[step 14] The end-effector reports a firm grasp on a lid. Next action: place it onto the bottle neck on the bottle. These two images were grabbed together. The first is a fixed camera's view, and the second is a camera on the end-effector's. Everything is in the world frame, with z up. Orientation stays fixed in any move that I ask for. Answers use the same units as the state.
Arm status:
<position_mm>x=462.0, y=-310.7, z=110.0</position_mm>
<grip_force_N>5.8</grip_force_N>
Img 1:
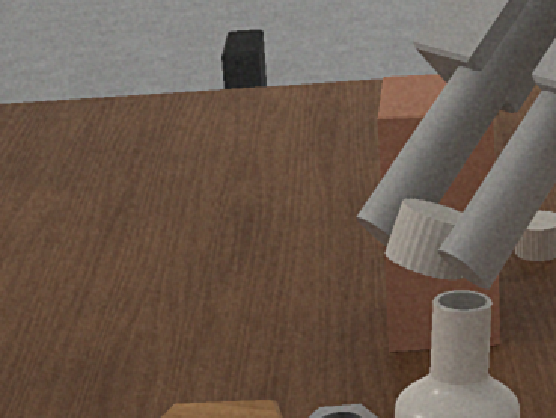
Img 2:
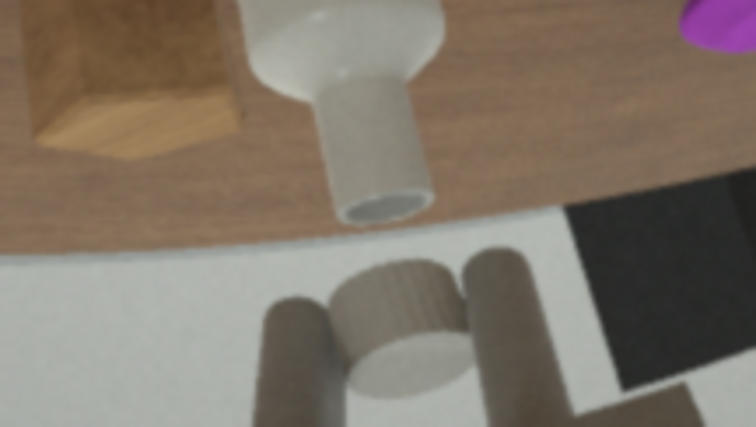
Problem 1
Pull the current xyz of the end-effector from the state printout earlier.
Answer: x=462.0, y=-310.7, z=110.0
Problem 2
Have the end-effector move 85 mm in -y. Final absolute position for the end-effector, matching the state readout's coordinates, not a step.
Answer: x=462.0, y=-395.7, z=110.0
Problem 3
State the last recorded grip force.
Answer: 5.8 N
